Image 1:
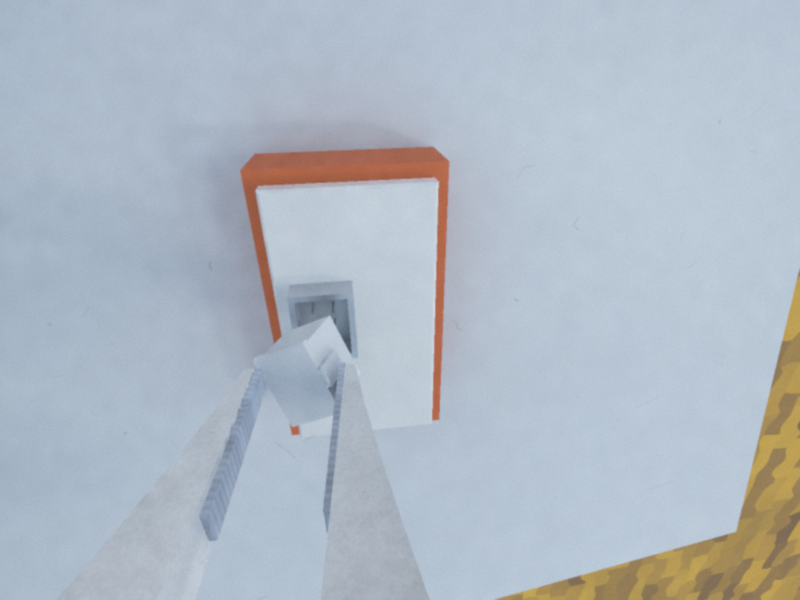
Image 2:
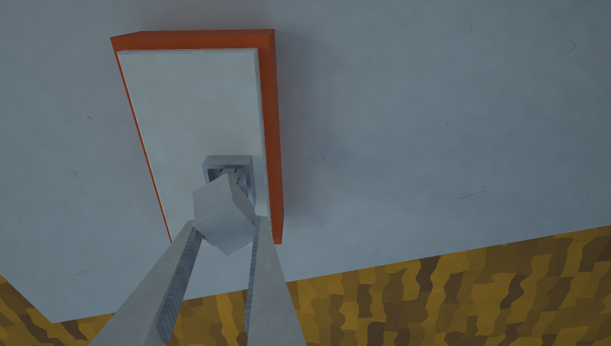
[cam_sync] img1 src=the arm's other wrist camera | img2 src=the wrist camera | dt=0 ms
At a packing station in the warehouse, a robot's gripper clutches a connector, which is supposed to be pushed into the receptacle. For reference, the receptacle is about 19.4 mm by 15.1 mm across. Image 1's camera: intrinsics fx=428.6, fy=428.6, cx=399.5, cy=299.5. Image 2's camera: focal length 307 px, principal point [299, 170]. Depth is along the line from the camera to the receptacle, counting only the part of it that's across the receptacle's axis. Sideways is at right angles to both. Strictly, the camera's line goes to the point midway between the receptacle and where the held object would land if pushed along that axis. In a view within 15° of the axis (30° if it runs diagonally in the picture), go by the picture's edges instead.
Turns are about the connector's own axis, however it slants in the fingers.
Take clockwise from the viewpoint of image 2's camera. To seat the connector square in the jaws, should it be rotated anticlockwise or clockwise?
clockwise
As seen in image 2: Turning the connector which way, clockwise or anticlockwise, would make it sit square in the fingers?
clockwise
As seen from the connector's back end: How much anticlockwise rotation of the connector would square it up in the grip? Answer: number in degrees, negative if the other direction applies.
-24
